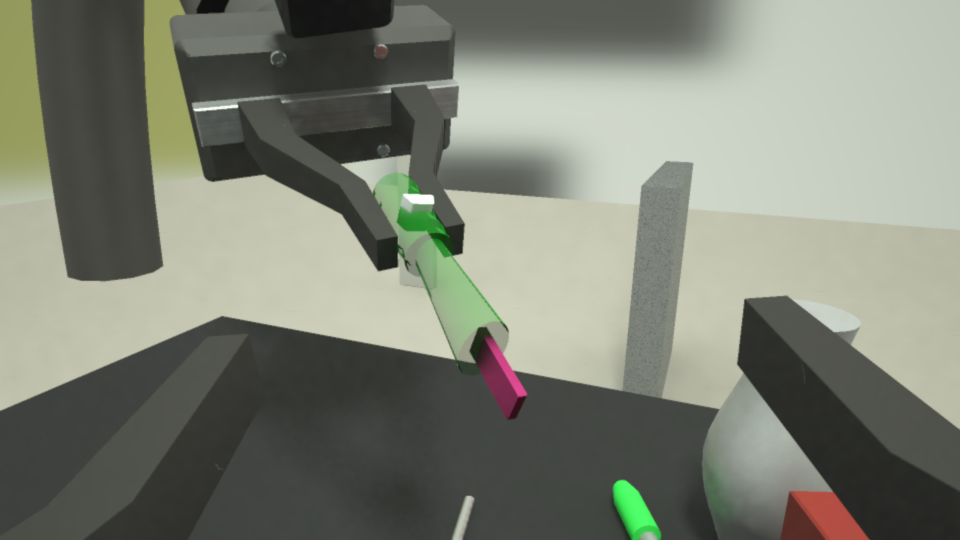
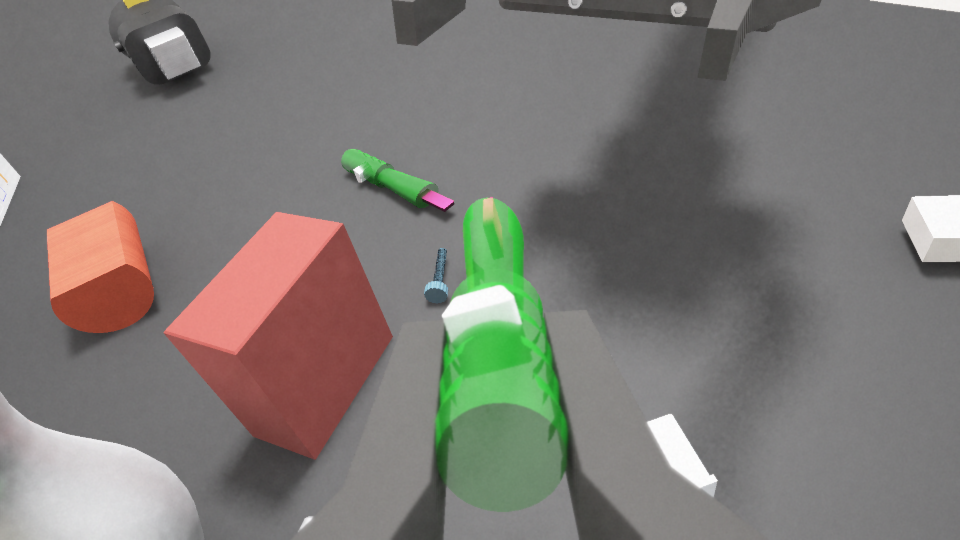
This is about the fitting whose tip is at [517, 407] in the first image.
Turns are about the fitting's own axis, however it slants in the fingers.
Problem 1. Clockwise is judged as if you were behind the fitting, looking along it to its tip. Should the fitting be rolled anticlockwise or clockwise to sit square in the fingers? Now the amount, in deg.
12° clockwise

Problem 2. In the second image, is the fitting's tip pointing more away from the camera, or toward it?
Away
